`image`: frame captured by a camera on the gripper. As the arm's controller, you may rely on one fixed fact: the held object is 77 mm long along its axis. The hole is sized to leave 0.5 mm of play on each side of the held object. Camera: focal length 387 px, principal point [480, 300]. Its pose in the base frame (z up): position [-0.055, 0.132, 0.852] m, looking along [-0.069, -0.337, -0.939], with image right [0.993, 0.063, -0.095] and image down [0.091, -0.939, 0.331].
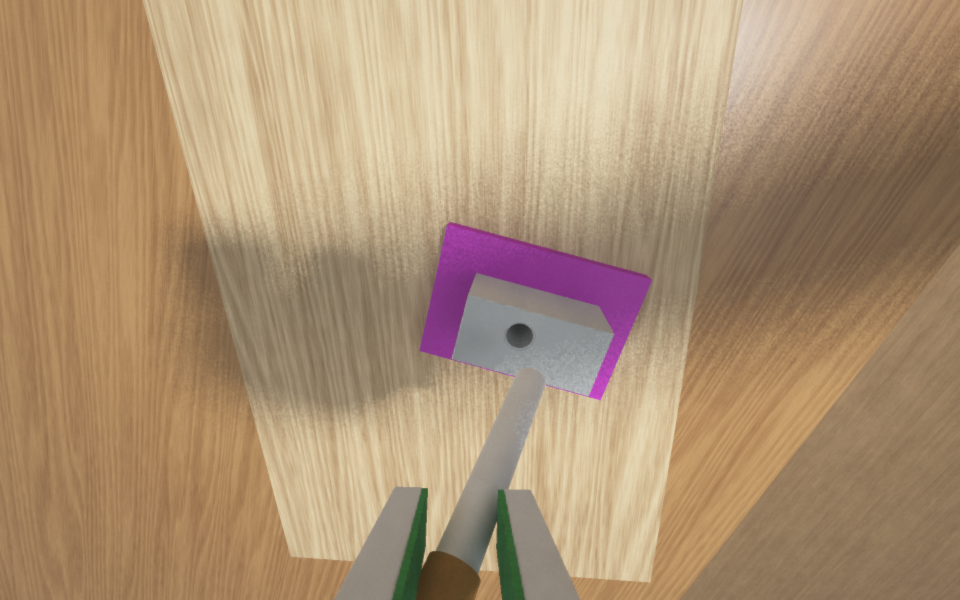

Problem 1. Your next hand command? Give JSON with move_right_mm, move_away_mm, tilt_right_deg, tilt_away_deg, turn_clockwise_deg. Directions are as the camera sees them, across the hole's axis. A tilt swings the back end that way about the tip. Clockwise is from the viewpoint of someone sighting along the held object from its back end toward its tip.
{"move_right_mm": -4.3, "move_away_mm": 0.0, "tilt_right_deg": 18, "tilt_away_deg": -13, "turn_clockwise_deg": 0}
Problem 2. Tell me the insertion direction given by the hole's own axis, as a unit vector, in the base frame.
[0.00, 0.00, -1.00]
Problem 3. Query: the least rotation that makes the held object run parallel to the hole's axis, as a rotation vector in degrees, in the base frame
[-15, 16, 0]
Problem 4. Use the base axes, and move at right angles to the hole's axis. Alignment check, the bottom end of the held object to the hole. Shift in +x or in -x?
-x
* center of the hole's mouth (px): [519, 336]
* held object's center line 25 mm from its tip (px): [509, 431]
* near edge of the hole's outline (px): [519, 324]
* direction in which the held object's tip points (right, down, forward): [0.38, -0.52, 0.77]
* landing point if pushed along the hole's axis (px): [528, 336]
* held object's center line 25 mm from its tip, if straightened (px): [533, 421]
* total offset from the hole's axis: 4 mm
